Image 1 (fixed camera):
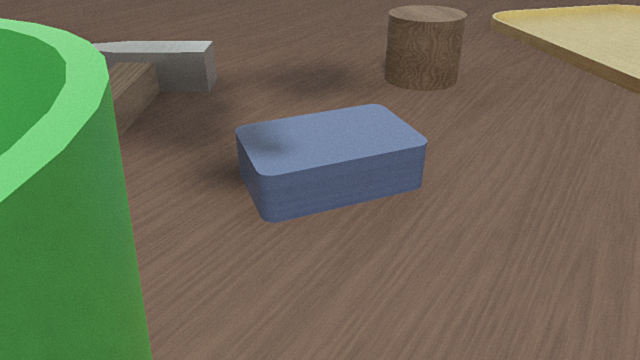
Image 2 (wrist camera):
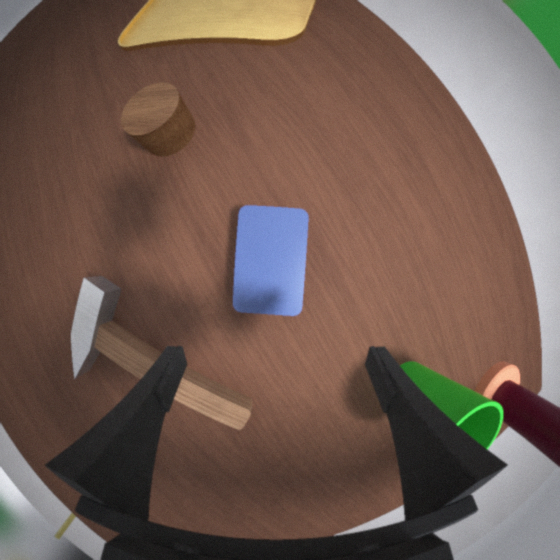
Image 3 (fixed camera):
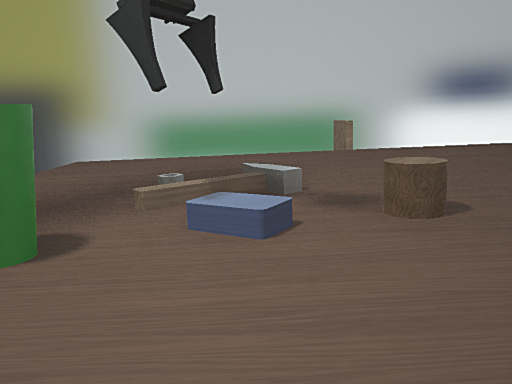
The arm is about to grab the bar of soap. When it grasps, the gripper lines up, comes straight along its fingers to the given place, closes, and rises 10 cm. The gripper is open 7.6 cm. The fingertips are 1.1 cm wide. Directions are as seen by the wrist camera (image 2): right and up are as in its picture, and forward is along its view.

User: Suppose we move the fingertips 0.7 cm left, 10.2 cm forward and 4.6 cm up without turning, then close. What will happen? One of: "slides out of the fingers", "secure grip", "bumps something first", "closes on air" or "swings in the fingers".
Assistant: secure grip

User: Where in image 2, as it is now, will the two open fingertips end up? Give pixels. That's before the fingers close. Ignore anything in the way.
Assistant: [222, 261] and [317, 262]

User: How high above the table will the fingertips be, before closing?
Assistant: 1.7 cm
